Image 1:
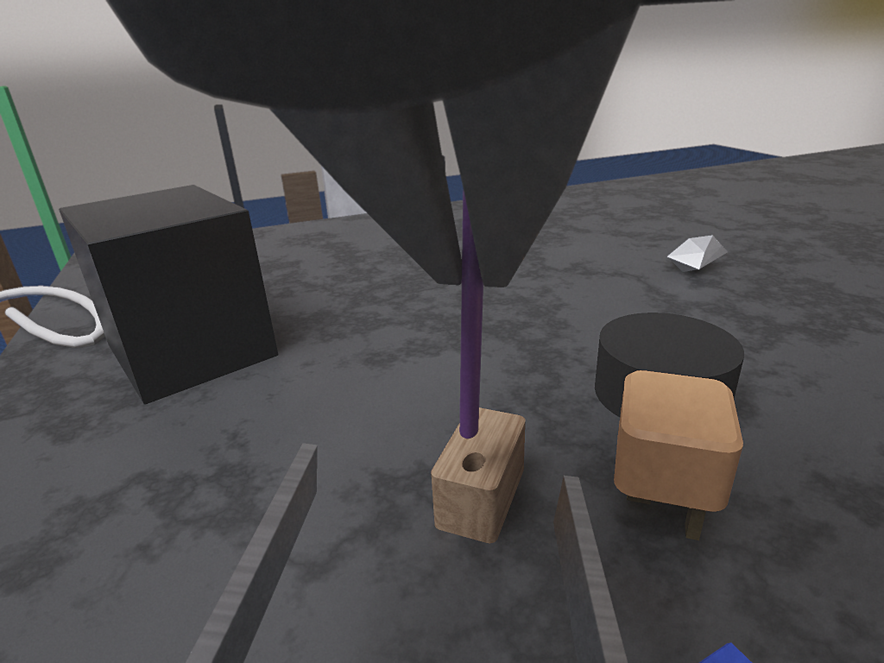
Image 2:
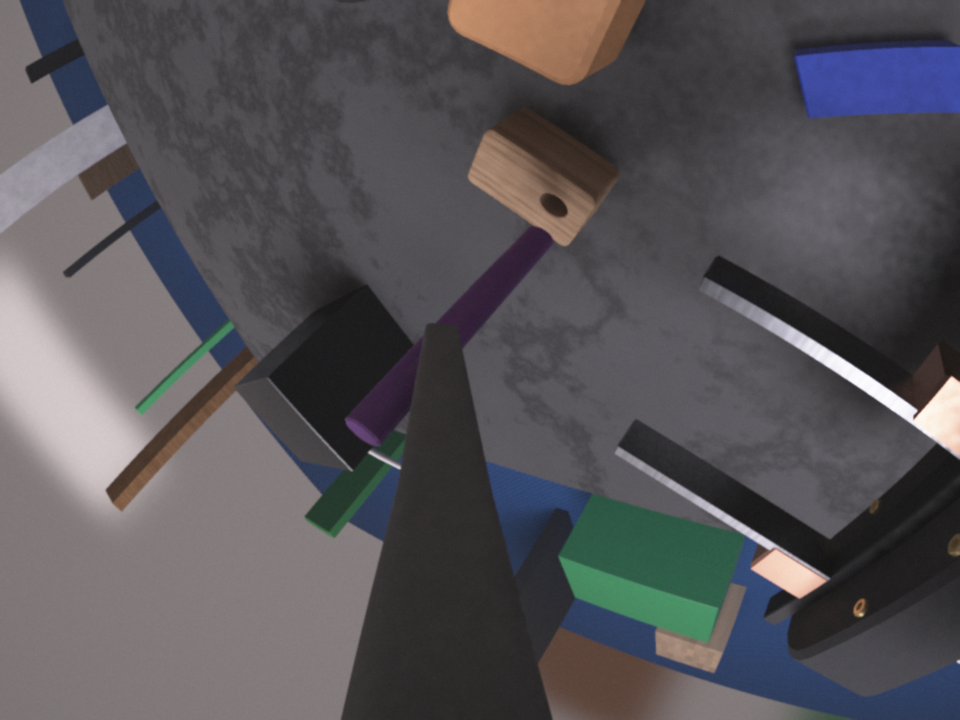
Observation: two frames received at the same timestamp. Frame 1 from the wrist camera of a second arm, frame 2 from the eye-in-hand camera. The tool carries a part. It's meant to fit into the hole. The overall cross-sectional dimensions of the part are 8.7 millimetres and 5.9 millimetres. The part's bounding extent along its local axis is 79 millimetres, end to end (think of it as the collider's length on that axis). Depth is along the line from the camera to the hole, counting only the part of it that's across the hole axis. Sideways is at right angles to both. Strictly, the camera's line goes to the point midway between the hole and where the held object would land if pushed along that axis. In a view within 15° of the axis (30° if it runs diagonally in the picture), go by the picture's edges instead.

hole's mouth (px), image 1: (473, 461)
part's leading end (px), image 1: (468, 431)
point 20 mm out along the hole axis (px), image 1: (472, 412)
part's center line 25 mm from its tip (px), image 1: (470, 363)
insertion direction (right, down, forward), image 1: [0.04, 0.89, 0.46]
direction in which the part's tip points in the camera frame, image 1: [0.00, 0.88, 0.48]
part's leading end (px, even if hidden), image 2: (540, 235)
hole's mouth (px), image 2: (553, 205)
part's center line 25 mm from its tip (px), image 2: (498, 281)
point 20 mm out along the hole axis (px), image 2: (523, 237)
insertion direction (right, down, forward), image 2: [0.52, -0.65, 0.55]
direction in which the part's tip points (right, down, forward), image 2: [0.51, -0.63, 0.58]
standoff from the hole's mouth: 15 mm
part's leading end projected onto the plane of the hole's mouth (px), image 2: (562, 212)
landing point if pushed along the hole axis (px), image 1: (469, 468)

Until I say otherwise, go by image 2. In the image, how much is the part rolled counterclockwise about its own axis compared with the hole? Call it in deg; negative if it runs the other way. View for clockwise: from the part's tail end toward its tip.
8

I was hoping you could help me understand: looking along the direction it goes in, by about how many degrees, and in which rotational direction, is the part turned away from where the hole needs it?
8° counterclockwise

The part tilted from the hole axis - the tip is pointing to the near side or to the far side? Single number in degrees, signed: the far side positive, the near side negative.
2

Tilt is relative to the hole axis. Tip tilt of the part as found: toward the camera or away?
As found, the tip is tilted 2° away from the camera.
